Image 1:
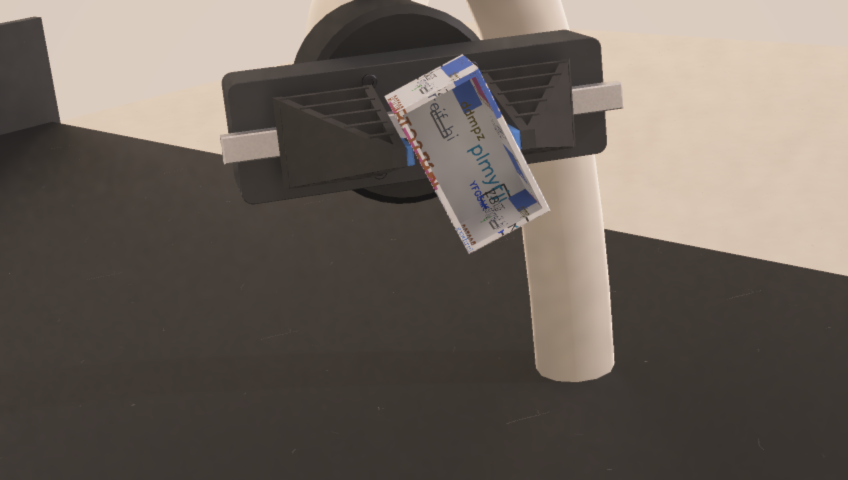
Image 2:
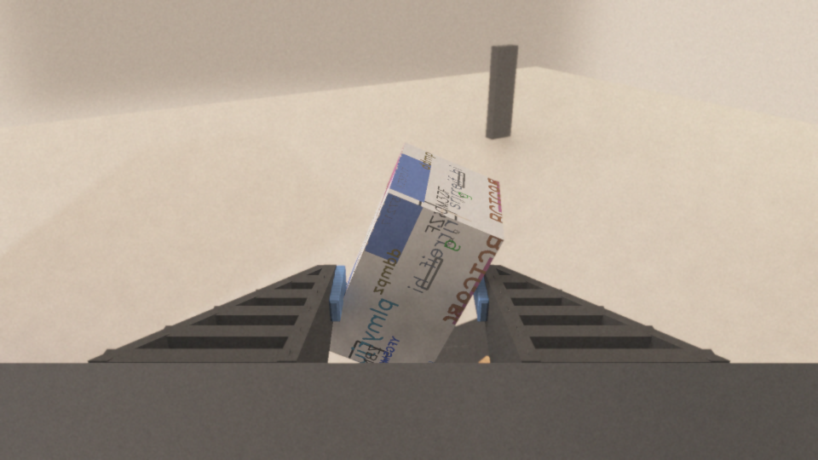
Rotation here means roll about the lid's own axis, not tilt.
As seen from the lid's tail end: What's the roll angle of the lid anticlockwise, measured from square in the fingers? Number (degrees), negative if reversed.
-22

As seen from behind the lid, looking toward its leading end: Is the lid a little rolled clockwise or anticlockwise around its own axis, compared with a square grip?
clockwise
